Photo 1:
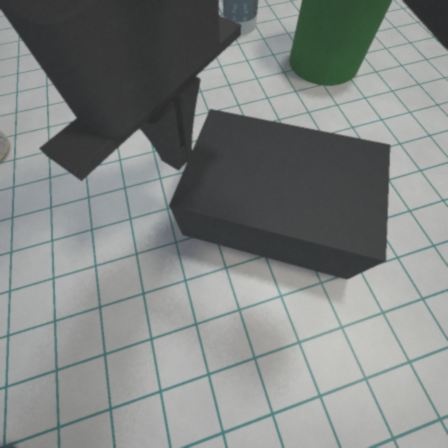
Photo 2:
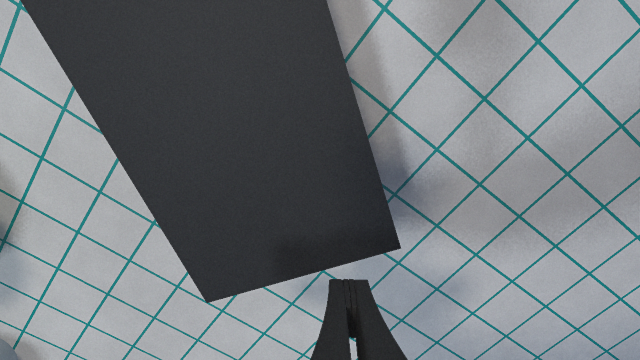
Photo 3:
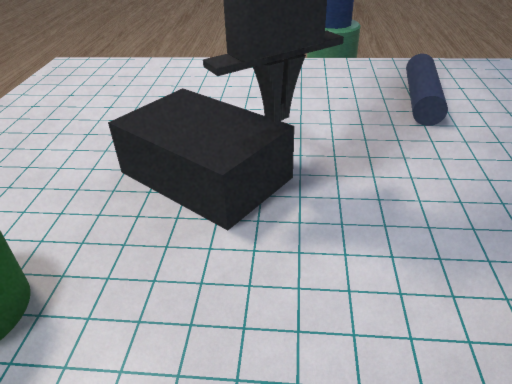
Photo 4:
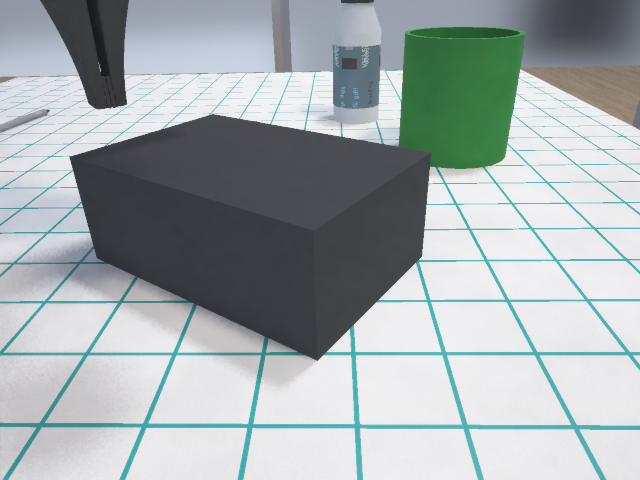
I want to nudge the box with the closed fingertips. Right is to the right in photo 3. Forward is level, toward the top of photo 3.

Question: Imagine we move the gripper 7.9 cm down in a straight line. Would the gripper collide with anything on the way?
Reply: Yes.
